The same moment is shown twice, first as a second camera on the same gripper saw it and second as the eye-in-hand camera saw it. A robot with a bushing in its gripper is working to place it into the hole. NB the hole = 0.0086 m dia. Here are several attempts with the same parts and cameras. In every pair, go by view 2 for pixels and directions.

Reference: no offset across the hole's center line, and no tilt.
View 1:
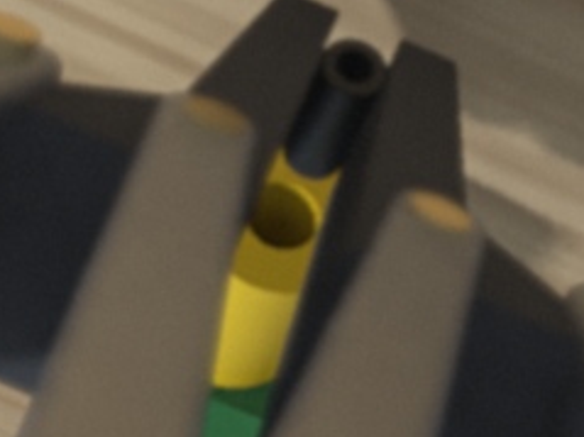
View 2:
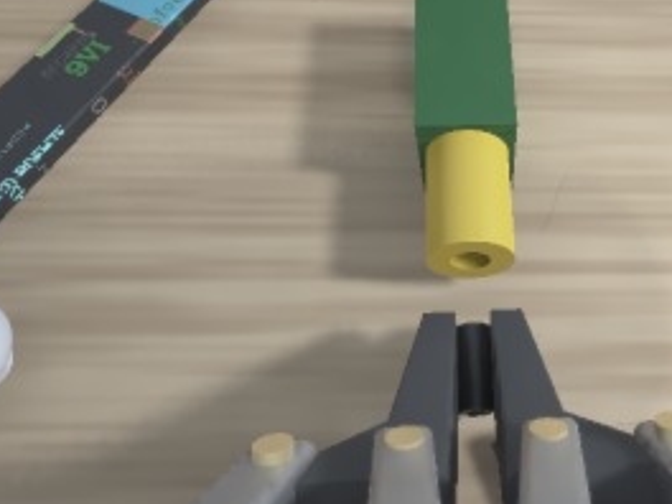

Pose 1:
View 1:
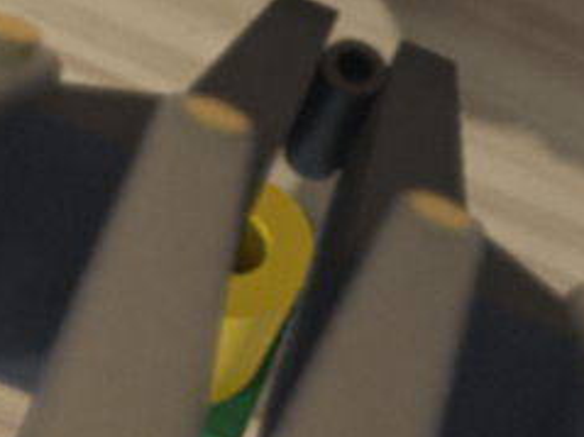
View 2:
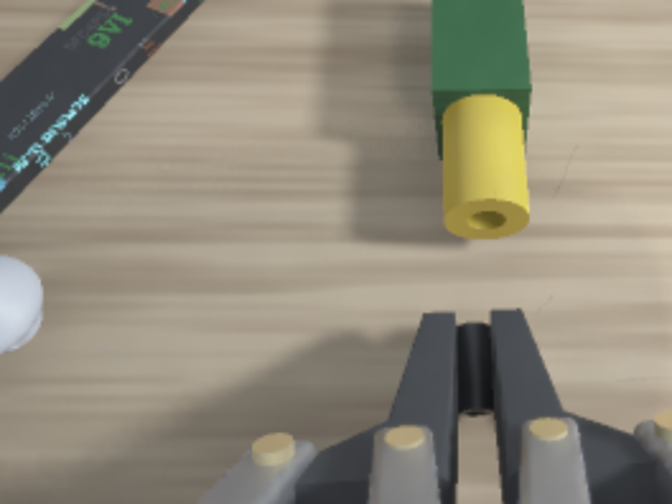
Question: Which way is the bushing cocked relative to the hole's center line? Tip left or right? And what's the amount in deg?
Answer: 0 degrees
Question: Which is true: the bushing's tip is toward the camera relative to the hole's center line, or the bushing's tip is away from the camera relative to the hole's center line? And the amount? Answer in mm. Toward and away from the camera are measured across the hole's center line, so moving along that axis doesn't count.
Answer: away, 0.3 mm
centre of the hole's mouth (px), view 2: (486, 220)

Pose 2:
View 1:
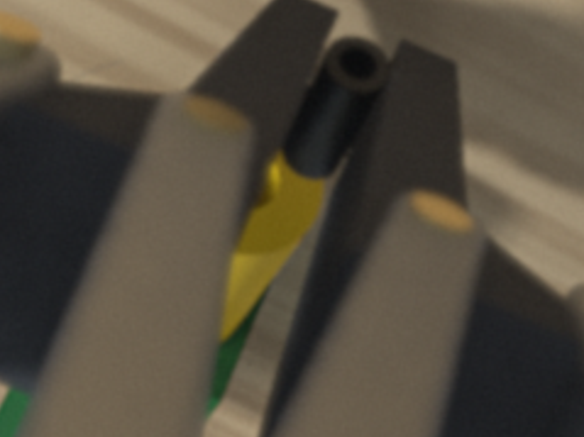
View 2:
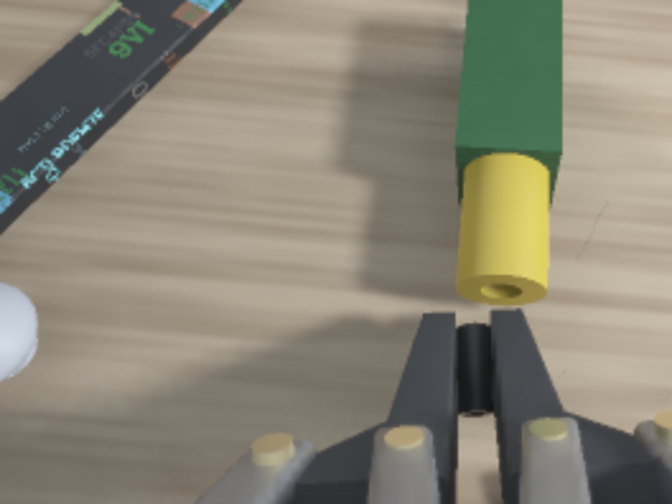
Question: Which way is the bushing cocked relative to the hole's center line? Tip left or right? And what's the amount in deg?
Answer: left, 4 degrees
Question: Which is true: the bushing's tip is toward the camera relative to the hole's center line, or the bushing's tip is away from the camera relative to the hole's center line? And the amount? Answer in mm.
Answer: away, 1.6 mm
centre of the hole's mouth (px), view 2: (501, 291)

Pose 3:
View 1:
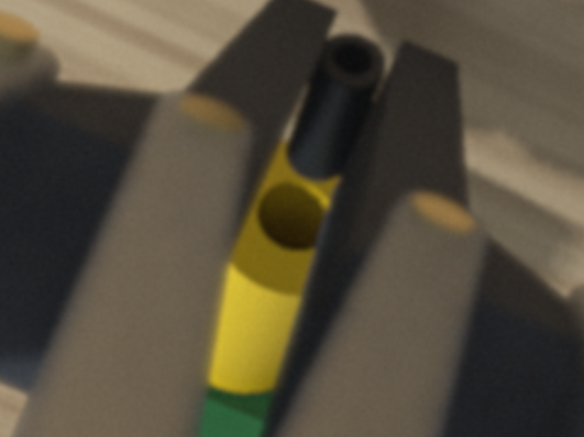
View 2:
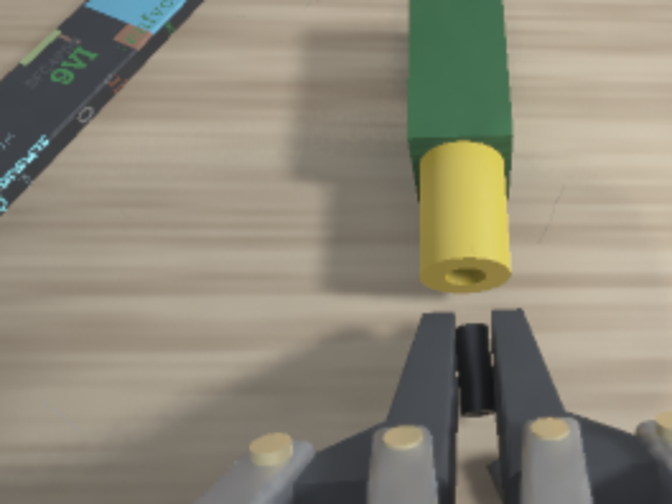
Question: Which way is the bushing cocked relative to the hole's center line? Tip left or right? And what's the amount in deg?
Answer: left, 3 degrees
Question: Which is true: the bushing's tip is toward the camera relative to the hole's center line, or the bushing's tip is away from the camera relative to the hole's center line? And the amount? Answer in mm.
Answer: away, 1.7 mm
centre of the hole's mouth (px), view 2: (465, 276)

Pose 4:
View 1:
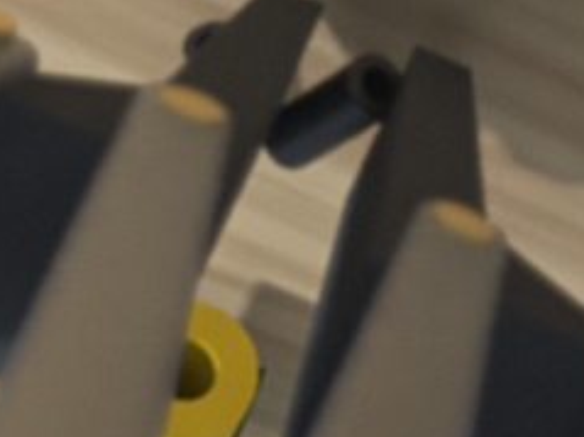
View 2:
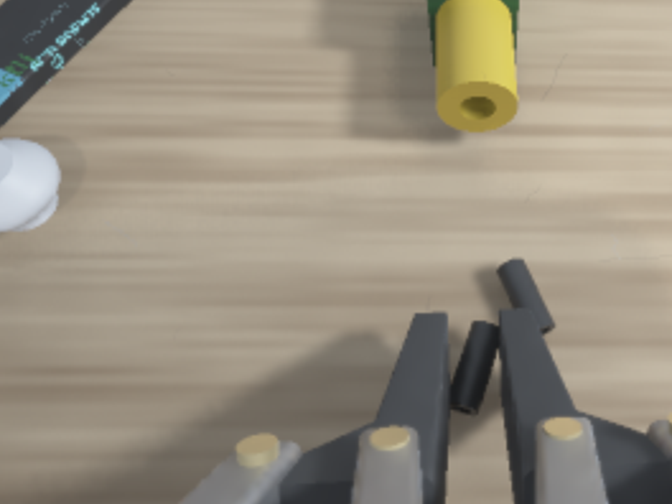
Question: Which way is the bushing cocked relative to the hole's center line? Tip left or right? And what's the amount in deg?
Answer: right, 19 degrees
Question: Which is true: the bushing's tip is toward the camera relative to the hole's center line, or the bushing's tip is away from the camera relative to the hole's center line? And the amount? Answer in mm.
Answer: away, 5.0 mm
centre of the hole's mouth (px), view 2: (477, 108)

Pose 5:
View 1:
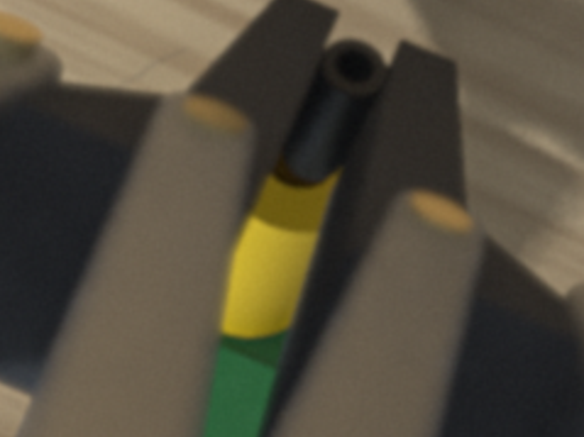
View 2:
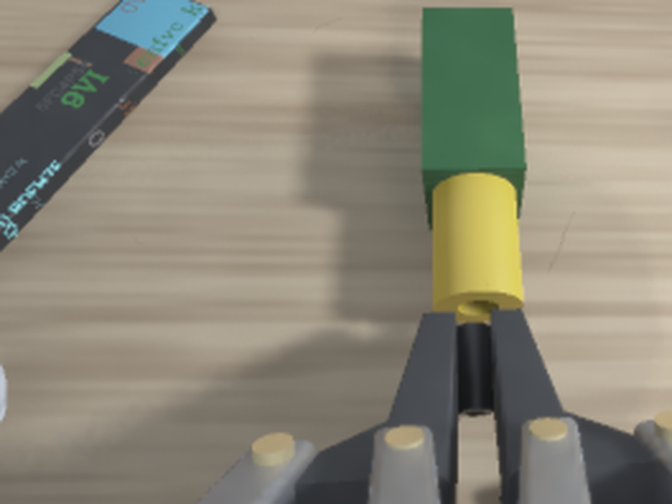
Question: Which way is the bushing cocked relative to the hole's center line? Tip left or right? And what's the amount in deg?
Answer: 0 degrees
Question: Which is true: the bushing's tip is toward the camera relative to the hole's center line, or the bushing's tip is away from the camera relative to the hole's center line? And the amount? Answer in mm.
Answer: toward, 2.0 mm
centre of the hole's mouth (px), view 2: (478, 308)
